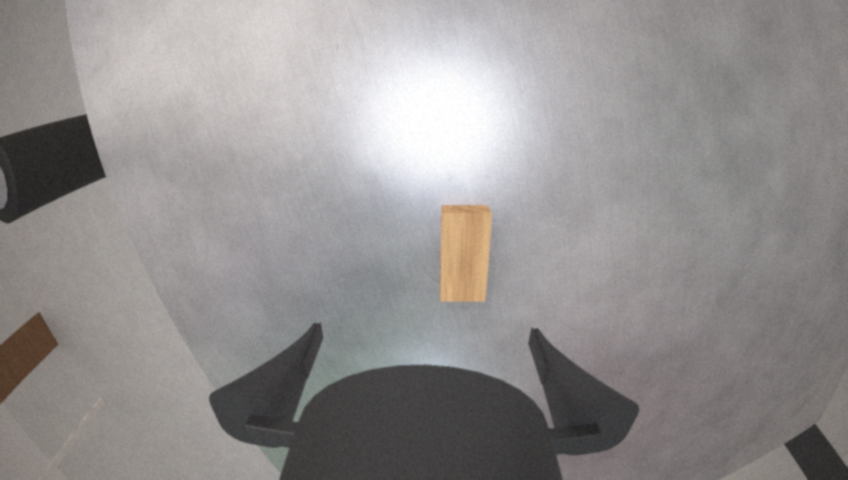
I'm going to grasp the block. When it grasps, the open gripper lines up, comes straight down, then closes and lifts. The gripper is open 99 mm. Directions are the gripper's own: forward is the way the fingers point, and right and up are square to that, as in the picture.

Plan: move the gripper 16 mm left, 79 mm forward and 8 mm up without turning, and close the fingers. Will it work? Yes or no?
No
